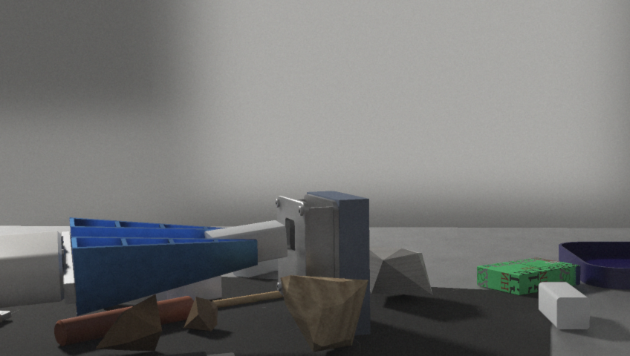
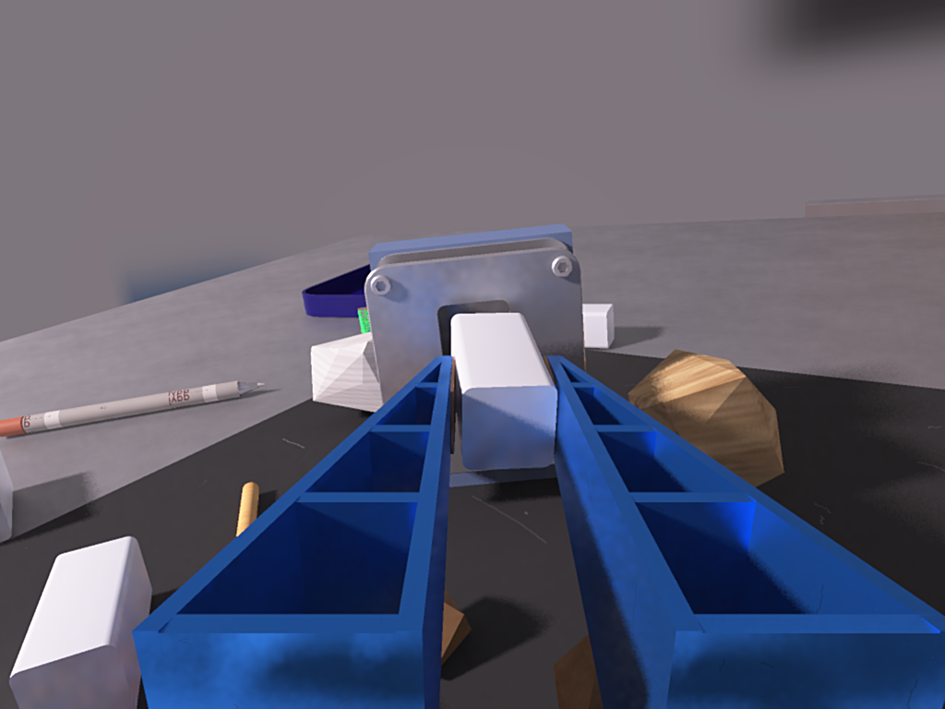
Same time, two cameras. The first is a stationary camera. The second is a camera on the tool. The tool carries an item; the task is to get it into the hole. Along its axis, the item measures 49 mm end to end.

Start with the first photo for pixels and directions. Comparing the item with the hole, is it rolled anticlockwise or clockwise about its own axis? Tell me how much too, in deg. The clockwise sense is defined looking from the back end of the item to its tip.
clockwise, 6 deg
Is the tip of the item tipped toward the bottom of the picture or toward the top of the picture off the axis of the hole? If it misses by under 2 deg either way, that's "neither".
up
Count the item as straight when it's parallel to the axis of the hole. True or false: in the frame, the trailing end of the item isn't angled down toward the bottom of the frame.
False
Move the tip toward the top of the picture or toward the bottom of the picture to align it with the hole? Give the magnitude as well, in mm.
up, 1.8 mm
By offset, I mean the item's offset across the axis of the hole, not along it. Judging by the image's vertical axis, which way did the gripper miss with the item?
Down
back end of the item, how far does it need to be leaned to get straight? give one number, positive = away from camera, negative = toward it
+3°
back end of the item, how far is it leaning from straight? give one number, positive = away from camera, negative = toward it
-3°
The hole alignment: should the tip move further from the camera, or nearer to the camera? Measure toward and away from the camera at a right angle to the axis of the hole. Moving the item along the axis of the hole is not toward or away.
further
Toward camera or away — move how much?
3.1 mm away from the camera.
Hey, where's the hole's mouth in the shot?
(290, 235)
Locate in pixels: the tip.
(281, 238)
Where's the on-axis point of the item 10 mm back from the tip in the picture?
(267, 240)
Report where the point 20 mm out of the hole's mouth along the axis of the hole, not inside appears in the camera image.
(261, 236)
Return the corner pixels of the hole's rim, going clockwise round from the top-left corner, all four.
(285, 217), (294, 220), (295, 253), (285, 248)
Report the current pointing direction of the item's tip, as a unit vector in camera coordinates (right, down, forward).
[0.92, -0.13, 0.38]
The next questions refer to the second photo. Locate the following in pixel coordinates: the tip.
(487, 347)
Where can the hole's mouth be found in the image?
(475, 337)
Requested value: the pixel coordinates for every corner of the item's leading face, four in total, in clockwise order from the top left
(451, 314), (524, 312), (522, 379), (451, 381)
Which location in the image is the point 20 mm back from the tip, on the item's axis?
(495, 375)
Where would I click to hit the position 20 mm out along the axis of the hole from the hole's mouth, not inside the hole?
(476, 357)
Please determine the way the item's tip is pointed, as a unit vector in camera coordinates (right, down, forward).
[-0.08, -0.39, 0.92]
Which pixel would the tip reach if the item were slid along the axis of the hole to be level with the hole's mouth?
(487, 340)
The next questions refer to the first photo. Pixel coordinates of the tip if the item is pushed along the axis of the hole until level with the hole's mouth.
(291, 237)
